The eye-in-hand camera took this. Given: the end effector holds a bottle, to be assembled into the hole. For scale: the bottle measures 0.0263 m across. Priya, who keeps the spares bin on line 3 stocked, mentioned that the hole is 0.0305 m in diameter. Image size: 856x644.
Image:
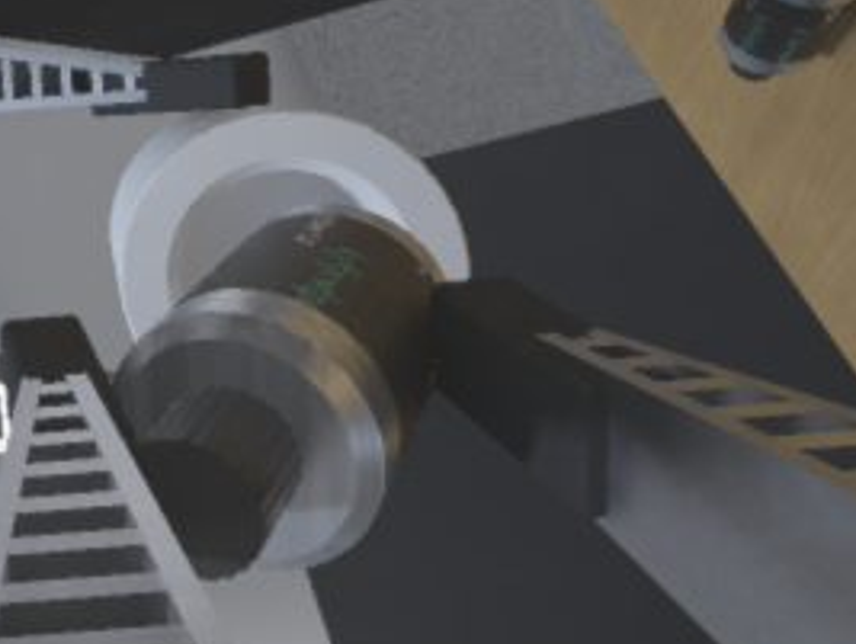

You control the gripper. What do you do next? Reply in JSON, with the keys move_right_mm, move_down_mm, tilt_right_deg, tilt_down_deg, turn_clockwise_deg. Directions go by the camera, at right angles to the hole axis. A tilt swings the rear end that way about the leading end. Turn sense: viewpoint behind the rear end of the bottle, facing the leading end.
{"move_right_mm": -2.1, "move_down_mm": 0.7, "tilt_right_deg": 24, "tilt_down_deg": -10, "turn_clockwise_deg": 0}
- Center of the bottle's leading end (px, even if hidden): [340, 301]
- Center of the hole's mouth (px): [290, 276]
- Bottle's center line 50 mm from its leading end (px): [209, 481]
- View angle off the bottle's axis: 24°
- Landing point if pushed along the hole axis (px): [306, 272]
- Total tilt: 26°
